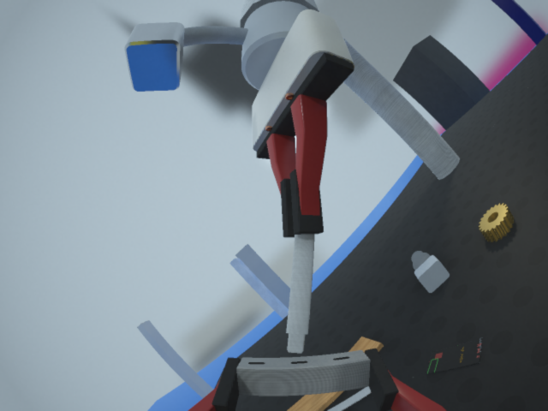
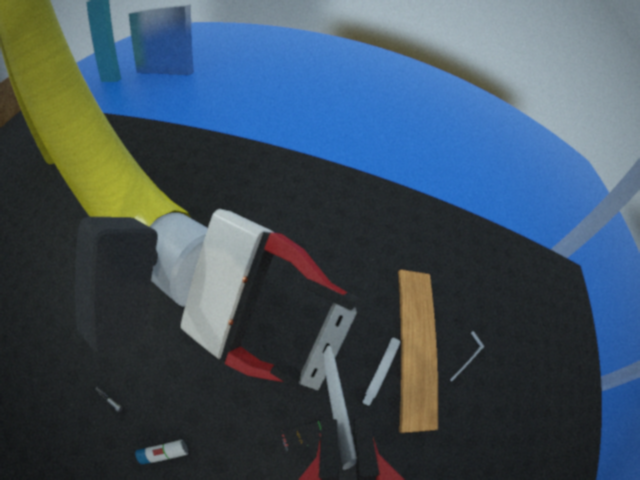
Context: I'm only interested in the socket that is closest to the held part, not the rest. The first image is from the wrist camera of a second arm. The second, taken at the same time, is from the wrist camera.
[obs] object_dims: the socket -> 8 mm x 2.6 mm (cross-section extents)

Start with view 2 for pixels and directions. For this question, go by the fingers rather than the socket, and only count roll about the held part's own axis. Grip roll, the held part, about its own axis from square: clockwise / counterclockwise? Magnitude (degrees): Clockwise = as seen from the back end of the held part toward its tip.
Clockwise, 25 deg
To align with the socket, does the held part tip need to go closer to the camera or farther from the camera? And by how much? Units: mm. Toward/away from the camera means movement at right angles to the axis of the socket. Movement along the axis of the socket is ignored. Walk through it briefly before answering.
View 2: tip at x=327, y=350, socket at x=326, y=348
View 1: tip at x=295, y=352, socket at x=299, y=362
Let g be the gap along the axis, d the offset away from view 2's camera, and s the offset to the right in view 2
s ≈ 0.6 mm
In view 2 it looks 1.1 mm out along the axis: 0.46 g + 0.89 d = 1.1
In view 1 it looks 5.0 mm out along the axis: 0.91 g + 0.16 d + 0.39 s = 5.0
Solving: g = 5.5 mm, d = -1.6 mm
Answer: Farther, 1.6 mm
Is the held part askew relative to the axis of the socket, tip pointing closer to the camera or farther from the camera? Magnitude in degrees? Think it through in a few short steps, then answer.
If it were straight, the held part would be seen about 28° from end-on
It's seen about 40° from end-on
Its back end leans 40 - 28 = 12° farther from the camera, so its tip points closer to the camera
Answer: Closer, 12 deg
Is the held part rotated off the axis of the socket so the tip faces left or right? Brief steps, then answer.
Tip at x=327, y=350
50 mm back along its center line: x=340, y=415
If it were straight, that would be at x=326, y=401
The difference has a component of 14.9 px right
At about 2.29 px/mm, that's 14.9 / 2.29 = 6.5 mm
Its back end leans asin(6.5 / 50) = 7° that way, so its tip points left
Answer: Left
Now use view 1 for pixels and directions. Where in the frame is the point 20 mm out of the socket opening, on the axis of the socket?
x=297, y=324
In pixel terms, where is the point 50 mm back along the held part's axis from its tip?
x=303, y=251
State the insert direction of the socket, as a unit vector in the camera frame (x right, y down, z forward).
[0.05, 0.97, -0.25]
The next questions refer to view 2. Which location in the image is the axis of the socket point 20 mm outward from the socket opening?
x=325, y=364
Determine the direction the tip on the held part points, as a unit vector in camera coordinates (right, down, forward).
[-0.09, -0.27, 0.96]
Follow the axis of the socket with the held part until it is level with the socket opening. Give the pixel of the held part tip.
x=327, y=346
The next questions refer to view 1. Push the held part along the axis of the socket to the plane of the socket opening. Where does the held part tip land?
x=295, y=362
